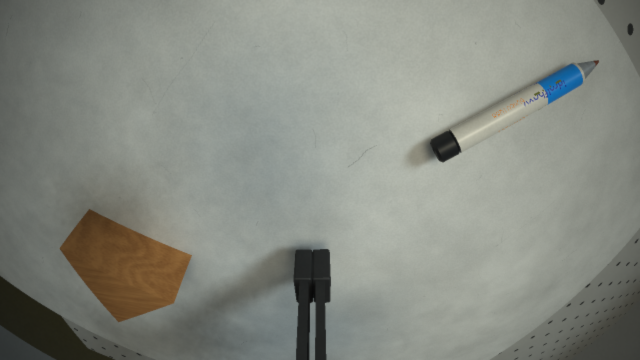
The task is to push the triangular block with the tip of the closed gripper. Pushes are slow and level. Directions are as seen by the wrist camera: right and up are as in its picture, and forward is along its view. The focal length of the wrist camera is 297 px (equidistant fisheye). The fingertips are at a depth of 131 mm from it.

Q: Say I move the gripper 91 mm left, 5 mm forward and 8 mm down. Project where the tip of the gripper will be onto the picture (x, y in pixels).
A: (144, 264)

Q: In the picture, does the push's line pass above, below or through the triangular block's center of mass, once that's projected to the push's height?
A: Through it

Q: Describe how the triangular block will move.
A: It slides along with almost no turn.
